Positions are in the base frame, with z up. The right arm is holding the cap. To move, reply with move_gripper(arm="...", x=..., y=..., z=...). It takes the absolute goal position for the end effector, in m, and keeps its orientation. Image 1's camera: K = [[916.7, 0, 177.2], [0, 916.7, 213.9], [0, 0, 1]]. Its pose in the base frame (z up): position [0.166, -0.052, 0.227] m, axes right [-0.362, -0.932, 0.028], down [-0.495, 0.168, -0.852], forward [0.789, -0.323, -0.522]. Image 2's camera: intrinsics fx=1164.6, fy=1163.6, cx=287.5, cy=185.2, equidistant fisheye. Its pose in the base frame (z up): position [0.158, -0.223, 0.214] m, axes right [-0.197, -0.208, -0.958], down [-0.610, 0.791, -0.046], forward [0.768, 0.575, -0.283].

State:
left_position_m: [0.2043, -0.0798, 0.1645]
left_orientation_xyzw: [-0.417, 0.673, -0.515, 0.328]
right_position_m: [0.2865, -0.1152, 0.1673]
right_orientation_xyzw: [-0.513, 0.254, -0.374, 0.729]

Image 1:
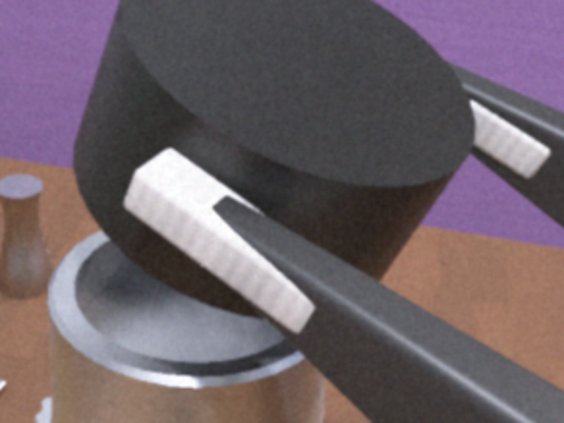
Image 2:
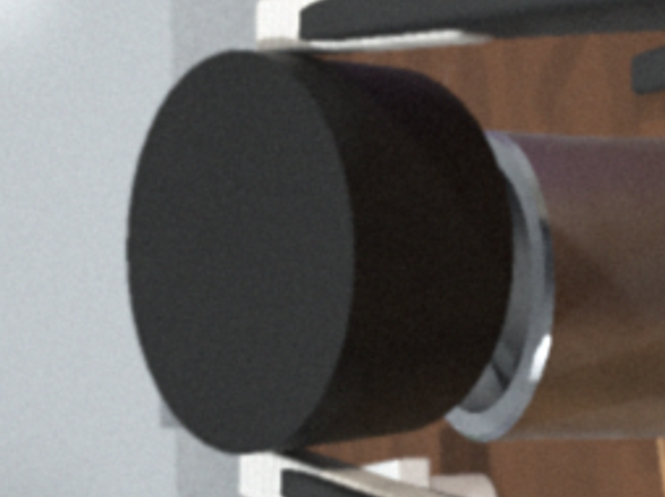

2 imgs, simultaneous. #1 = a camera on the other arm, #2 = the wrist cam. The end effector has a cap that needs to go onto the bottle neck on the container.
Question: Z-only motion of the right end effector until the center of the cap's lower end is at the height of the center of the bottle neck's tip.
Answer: move_gripper(arm="right", x=0.2865, y=-0.1152, z=0.1486)
